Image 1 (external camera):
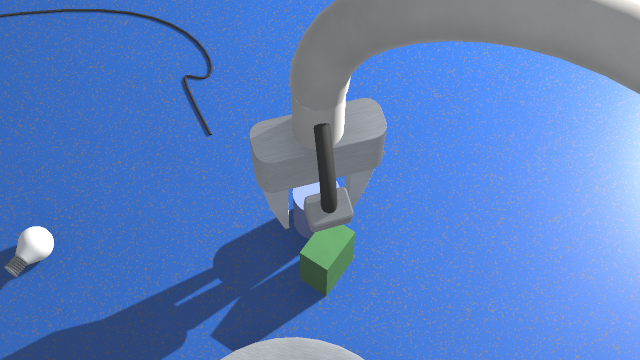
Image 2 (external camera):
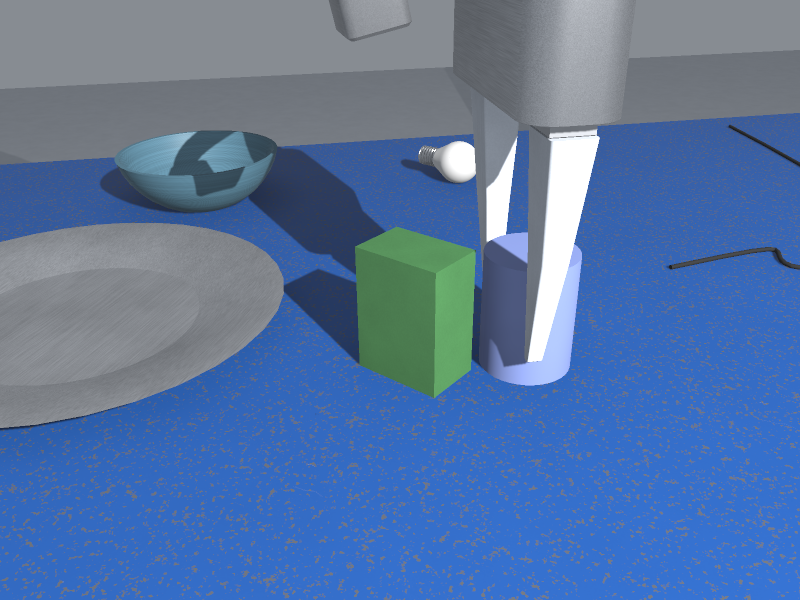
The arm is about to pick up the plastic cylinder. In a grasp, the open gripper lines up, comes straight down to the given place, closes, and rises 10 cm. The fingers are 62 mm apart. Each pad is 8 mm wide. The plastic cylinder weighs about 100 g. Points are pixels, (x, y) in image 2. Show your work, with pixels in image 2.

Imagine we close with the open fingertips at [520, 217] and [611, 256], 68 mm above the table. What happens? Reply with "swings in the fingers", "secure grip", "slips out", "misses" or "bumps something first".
Way in: clear.
Between the pads: nothing. They close 4 mm short of it.
Answer: misses
